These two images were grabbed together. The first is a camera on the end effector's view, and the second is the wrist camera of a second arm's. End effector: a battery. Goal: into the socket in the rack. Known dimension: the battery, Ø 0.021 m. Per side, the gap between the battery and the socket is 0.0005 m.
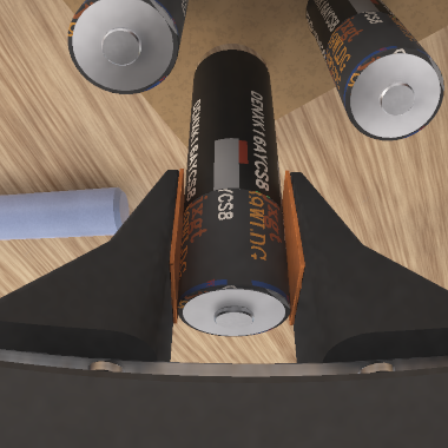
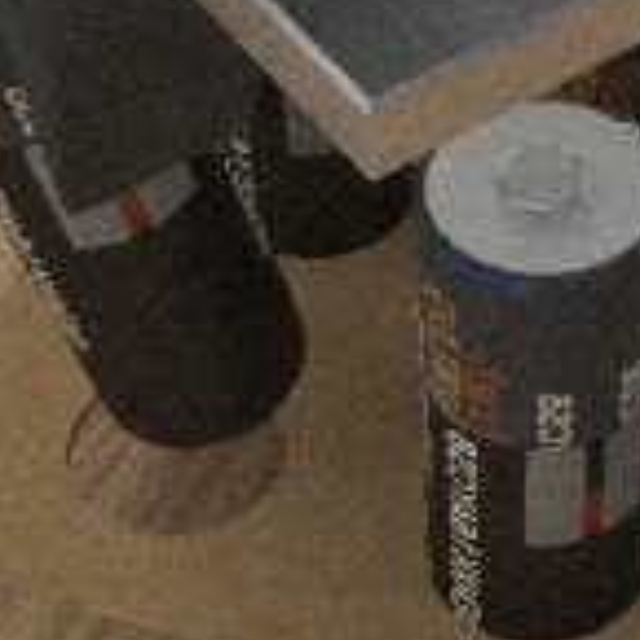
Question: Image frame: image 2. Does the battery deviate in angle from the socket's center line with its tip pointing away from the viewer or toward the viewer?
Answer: Away
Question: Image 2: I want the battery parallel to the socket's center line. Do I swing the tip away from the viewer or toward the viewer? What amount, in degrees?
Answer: 5° toward
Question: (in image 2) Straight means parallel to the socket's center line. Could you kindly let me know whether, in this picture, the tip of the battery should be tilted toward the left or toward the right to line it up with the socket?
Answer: The tip should be tilted toward the left.
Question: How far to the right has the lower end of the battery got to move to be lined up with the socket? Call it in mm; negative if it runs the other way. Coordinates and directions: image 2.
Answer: -3.8
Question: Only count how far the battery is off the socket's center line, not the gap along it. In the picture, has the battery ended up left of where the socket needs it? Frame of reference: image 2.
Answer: No
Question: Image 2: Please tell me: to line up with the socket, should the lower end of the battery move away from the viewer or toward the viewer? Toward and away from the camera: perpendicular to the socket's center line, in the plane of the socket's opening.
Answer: Toward
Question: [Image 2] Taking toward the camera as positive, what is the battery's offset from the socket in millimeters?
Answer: -2.0 mm
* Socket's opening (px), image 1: [231, 77]
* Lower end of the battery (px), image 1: [231, 80]
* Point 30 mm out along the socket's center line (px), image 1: [233, 130]
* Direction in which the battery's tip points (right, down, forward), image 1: [0.01, -0.72, 0.69]
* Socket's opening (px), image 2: [177, 445]
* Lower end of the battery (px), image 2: [201, 358]
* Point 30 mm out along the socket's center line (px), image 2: [142, 247]
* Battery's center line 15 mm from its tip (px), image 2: [159, 272]
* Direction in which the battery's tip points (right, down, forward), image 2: [0.20, 0.53, 0.82]
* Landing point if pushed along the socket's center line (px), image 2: [212, 424]
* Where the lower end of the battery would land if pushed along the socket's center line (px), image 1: [231, 64]
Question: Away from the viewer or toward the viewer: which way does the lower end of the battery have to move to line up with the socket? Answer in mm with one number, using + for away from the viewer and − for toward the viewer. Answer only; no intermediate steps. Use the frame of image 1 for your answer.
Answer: 4.3
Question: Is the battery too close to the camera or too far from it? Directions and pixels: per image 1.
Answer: Too close
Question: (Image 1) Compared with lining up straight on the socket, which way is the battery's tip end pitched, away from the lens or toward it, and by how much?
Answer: Toward the lens, 11°
